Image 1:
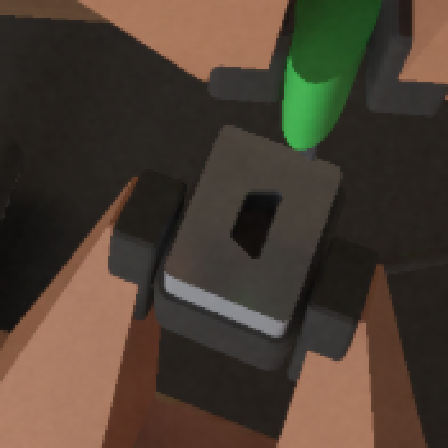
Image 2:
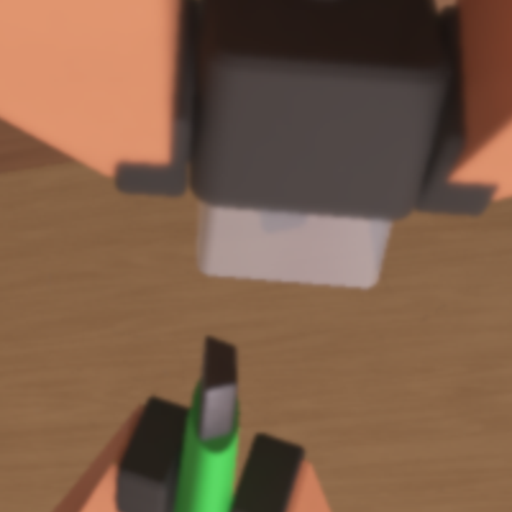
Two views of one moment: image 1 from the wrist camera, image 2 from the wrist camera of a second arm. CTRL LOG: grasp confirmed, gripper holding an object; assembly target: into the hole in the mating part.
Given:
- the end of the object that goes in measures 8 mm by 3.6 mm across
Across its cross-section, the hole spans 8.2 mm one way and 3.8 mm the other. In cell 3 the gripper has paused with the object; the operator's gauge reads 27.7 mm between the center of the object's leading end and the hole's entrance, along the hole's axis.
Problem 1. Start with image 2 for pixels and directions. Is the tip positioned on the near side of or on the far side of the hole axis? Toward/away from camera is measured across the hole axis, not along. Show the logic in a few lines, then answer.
Image 2: tip at [221, 363], hole at [282, 200]
Image 1: tip at [310, 120], hole at [254, 220]
Let g be the gap along the axis, d the offset away from image 2's camera, and s the offset to the right in image 2
s ≈ -3.3 mm
In image 2 it looks 18.1 mm out along the axis: 0.73 g - 0.68 d - 0.01 s = 18.1
In image 1 it looks 10.6 mm out along the axis: 0.27 g + 0.96 d + 0.01 s = 10.6
Solving: g = 27.8 mm, d = 3.3 mm
So: Far side
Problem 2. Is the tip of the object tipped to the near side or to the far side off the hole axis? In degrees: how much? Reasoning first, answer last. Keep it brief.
Tip at [221, 363]
20 mm back along its center line: [206, 479]
If it were straight, that would be at [204, 476]
The difference has a component of 2.9 px to the near side
At about 7.44 px/mm, that's 2.9 / 7.44 = 0.4 mm
Its back end leans asin(0.4 / 20) = 1° that way, so its tip points to the far side
So: Far side, 1°
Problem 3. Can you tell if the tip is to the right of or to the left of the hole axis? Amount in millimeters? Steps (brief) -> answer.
Tip at [221, 363], hole at [282, 200]
Gap along the axis ≈ 27.7 mm
Pushed straight in, it lands at [250, 170]
Its miss has a component of 36.4 px left
Scale that way ≈ 11.0 px/mm
Offset = 36.4 / 11.0 = 3.3 mm
So: Left, 3.3 mm
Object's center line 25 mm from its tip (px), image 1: [334, 20]
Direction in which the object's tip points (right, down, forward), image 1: [0.07, 0.42, 0.90]
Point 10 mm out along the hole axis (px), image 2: [269, 276]
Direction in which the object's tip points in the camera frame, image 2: [0.03, -0.81, -0.59]
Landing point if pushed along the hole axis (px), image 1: [288, 200]
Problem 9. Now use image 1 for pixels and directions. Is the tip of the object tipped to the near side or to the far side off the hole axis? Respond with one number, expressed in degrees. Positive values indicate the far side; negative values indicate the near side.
1
